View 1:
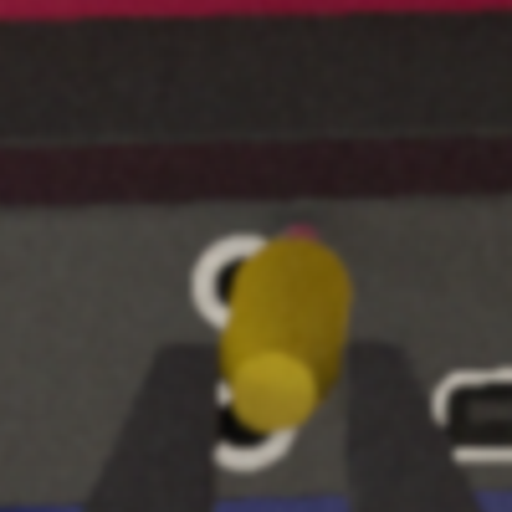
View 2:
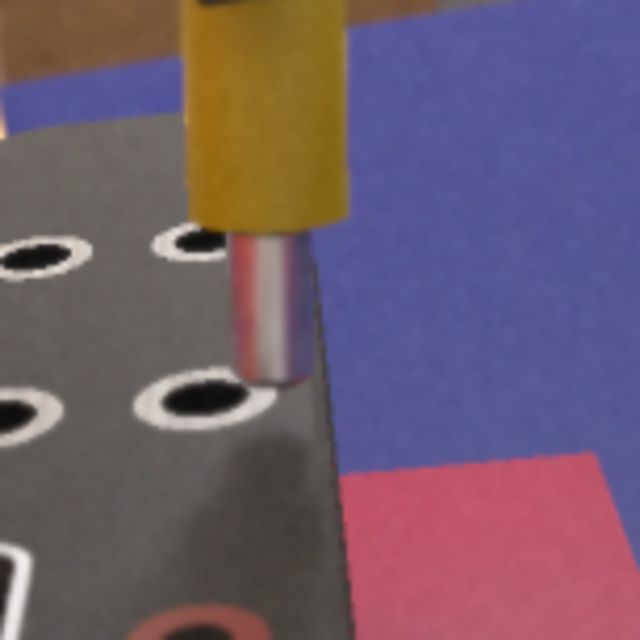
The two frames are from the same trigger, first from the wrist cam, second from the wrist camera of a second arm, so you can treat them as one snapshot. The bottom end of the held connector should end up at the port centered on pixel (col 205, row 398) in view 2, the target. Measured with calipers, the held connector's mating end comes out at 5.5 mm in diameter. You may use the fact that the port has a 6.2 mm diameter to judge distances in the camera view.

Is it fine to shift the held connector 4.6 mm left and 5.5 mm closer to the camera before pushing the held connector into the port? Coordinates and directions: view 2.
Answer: No. That move goes the wrong way. Swing the held connector's back end 5° left and 7° closer to the camera, pivoting on its tip. Shift the held connector 4.6 mm left and 5.5 mm farther from the camera. Then guide it straight in.
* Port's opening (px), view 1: (244, 284)
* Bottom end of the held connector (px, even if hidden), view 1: (301, 249)
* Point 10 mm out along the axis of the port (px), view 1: (248, 331)
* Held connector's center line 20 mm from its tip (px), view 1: (285, 330)
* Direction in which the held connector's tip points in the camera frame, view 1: [0.07, -0.18, 0.98]
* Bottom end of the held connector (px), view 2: (272, 381)
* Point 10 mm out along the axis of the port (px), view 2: (188, 262)
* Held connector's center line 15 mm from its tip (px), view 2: (266, 153)
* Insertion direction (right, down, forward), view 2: [0.13, 0.93, 0.34]
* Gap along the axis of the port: 3.1 mm
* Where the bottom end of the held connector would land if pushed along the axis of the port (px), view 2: (277, 425)
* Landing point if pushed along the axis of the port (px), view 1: (299, 236)

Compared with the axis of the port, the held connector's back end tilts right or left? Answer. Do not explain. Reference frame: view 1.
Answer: Left

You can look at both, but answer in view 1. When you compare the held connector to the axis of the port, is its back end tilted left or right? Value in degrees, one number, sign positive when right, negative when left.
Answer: -7

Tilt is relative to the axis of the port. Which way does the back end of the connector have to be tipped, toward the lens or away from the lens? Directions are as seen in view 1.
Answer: Away from the lens
